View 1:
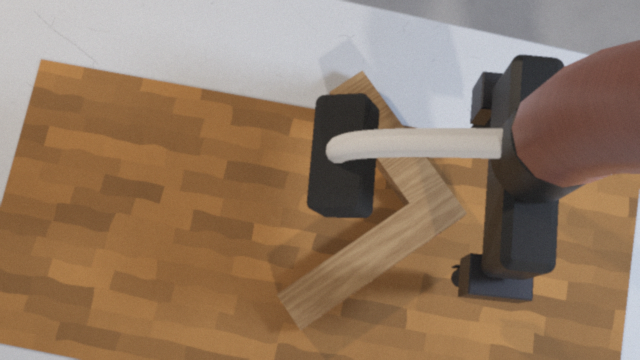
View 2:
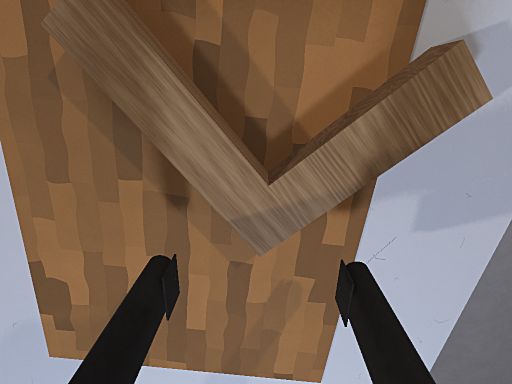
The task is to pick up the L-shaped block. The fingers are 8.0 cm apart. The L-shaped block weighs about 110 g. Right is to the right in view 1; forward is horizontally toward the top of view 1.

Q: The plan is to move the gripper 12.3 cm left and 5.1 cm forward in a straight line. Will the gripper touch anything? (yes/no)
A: no
